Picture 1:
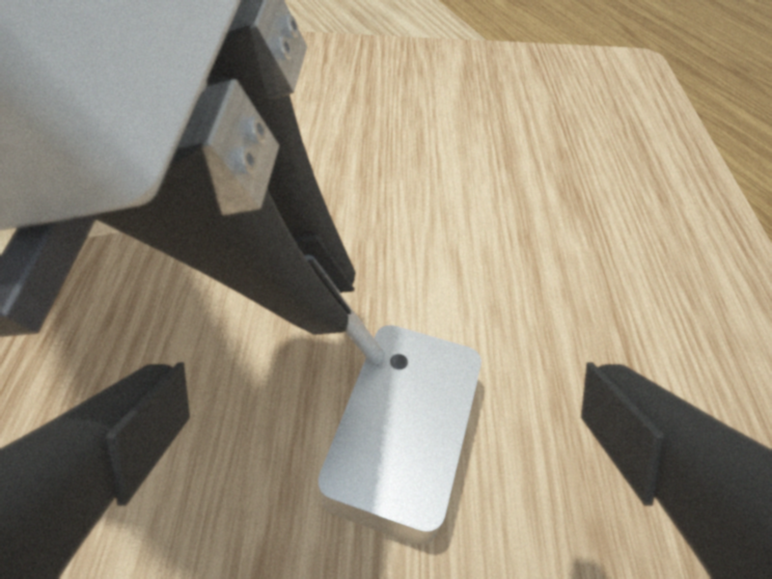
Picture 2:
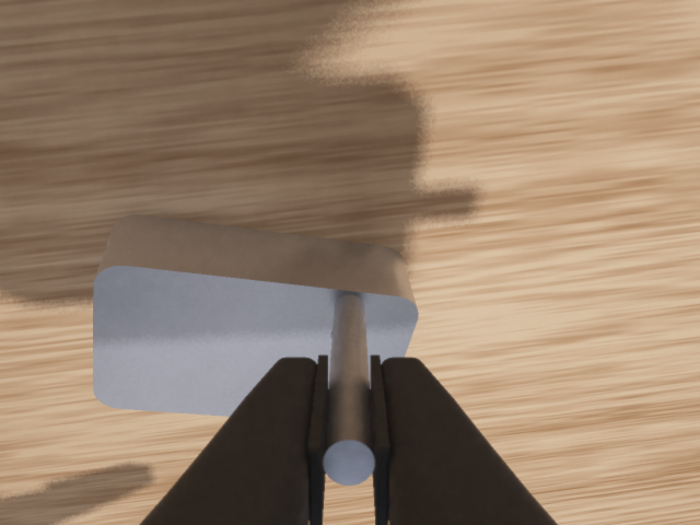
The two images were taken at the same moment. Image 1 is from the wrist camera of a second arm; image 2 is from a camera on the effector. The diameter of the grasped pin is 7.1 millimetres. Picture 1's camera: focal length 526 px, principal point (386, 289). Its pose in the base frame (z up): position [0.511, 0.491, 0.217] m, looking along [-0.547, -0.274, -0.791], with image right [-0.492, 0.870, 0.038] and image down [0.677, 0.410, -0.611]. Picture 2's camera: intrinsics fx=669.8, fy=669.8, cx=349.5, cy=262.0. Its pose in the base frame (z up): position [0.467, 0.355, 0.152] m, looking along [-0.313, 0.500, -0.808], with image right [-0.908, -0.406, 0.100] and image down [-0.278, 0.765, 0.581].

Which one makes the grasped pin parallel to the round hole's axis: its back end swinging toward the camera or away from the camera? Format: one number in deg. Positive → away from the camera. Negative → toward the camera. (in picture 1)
5

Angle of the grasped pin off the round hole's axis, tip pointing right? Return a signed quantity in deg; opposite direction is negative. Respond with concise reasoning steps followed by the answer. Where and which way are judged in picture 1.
Tip at (376, 356)
20 mm back along its center line: (358, 333)
If it were straight, that would be at (378, 329)
The difference has a component of 19.1 px left
At about 2.7 px/mm, that's 19.1 / 2.7 = 7.1 mm
Its back end leans asin(7.1 / 20) = 21° that way, so its tip points right
Answer: 21

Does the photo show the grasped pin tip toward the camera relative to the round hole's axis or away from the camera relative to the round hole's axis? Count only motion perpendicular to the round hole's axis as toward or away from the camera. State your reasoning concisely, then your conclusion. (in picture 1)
Picture 1: tip at (376, 356), round hole at (399, 361)
Picture 2: tip at (349, 309), round hole at (346, 334)
Let g be the gap along the axis, d the offset away from picture 1's camera, and s the offset to the right in picture 1
s ≈ -9.1 mm
In picture 1 it looks 1.0 mm out along the axis: 0.5 g + 0.86 d + 0.04 s = 1.0
In picture 2 it looks -5.7 mm out along the axis: 0.67 g + 0.06 d + 0.74 s = -5.7
Solving: g = 1.5 mm, d = 0.7 mm
Answer: Away
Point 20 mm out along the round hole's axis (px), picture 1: (402, 334)
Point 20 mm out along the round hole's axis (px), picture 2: (355, 396)
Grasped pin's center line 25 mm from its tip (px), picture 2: (349, 350)
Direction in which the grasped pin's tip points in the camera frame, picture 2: [0.00, -0.26, 0.97]
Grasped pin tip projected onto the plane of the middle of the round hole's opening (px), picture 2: (348, 305)
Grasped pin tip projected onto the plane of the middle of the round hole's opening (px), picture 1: (376, 358)

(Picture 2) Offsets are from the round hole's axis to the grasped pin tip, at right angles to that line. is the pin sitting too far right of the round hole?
yes

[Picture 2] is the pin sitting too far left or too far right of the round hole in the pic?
too far right
